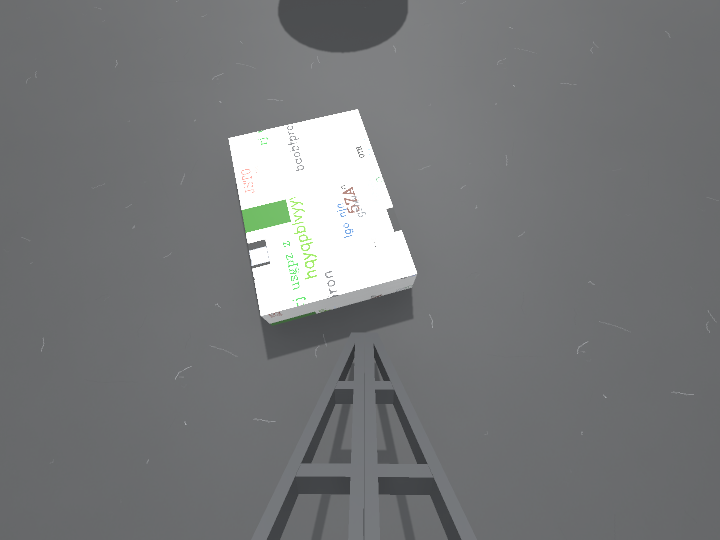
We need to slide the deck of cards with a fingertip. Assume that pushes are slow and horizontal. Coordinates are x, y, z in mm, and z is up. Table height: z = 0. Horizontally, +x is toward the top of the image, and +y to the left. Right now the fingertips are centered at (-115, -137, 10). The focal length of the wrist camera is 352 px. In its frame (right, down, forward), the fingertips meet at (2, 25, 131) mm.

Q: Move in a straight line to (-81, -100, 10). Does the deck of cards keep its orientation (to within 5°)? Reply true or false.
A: false

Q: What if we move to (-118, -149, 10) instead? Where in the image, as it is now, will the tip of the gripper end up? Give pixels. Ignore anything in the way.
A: (397, 347)

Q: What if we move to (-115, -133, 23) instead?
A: (350, 331)

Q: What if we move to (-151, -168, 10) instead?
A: (456, 448)
